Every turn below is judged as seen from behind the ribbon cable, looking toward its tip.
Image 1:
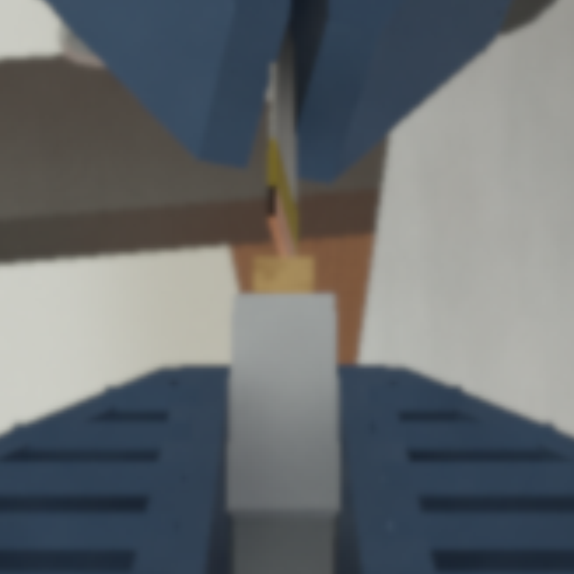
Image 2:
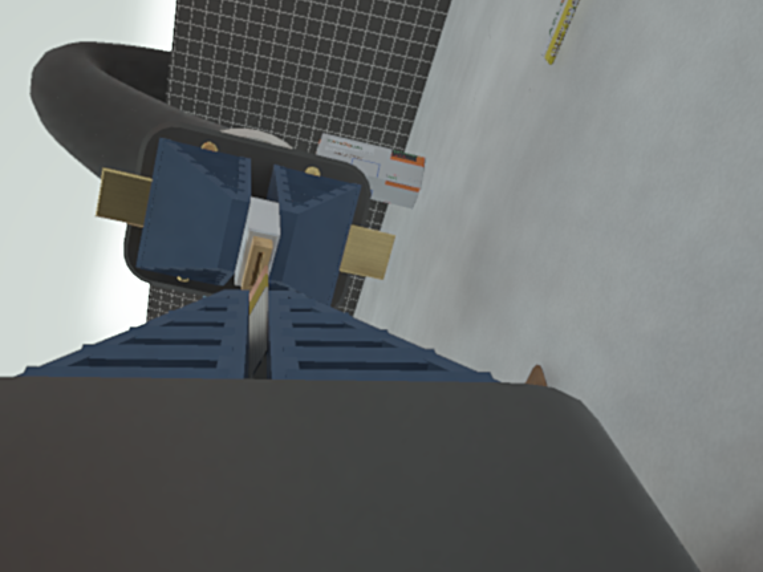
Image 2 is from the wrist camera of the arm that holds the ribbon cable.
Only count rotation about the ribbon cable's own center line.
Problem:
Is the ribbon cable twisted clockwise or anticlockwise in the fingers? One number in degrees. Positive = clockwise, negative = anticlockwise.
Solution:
25
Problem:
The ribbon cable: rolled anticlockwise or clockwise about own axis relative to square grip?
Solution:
Clockwise
